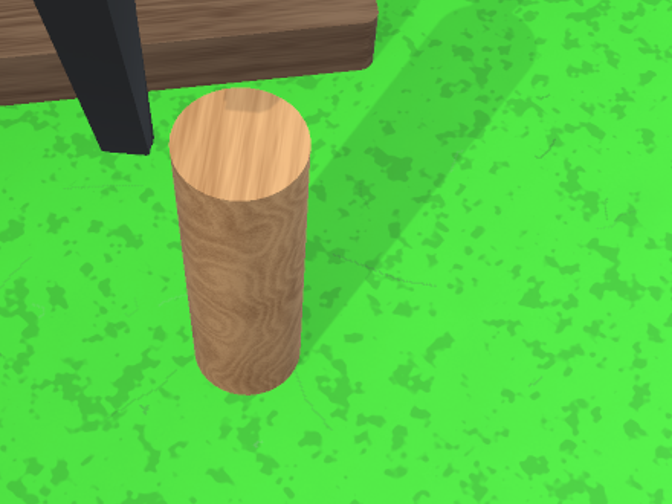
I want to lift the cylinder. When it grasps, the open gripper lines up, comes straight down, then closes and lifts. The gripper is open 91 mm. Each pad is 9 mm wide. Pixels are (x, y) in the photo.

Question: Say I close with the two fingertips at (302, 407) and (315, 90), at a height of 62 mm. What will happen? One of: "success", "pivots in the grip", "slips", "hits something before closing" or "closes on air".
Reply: slips
